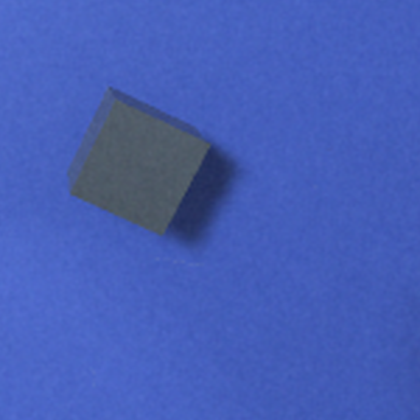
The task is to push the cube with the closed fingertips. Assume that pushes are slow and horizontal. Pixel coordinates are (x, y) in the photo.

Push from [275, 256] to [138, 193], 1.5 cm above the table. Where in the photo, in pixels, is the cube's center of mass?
[134, 158]

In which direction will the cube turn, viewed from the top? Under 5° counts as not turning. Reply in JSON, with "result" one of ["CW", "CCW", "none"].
{"result": "CW"}
